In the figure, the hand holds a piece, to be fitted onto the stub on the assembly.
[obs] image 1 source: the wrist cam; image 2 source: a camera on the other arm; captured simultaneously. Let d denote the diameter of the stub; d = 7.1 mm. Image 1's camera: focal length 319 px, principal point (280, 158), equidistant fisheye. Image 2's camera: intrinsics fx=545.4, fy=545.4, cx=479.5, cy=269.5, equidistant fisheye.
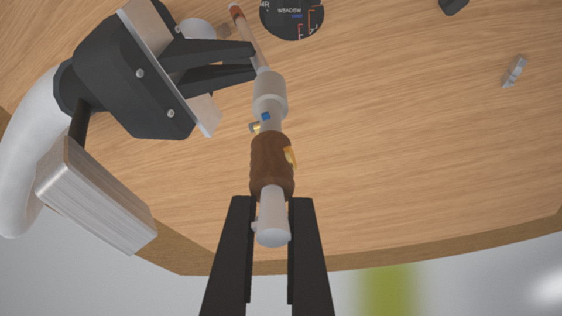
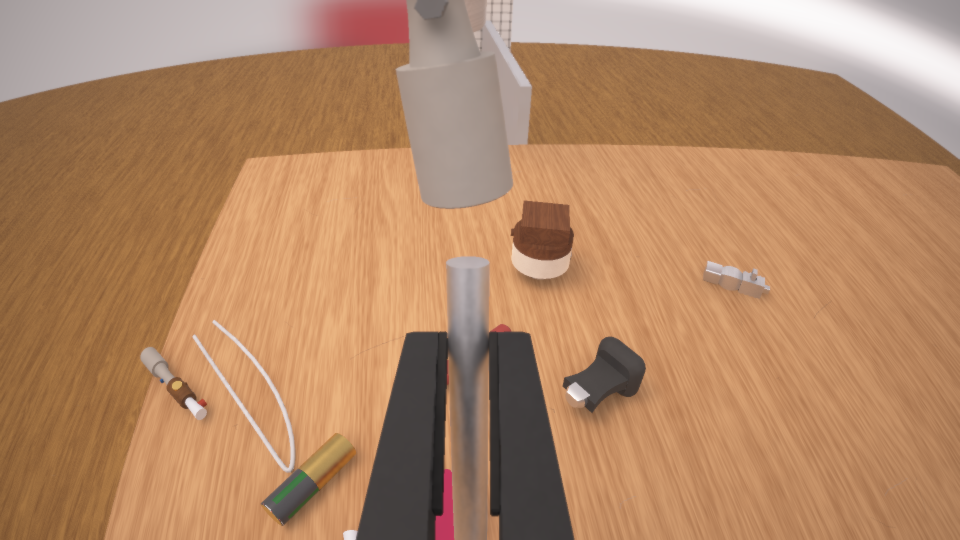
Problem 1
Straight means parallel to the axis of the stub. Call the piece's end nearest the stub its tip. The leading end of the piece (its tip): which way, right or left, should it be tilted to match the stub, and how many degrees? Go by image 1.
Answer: Left, 11°

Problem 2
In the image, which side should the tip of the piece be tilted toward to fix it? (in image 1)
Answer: Left

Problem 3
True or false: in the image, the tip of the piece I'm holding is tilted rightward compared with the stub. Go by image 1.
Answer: True

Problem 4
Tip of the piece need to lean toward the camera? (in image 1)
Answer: Yes

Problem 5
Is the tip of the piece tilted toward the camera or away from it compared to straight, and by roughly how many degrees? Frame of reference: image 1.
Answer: Away from the camera, 9°
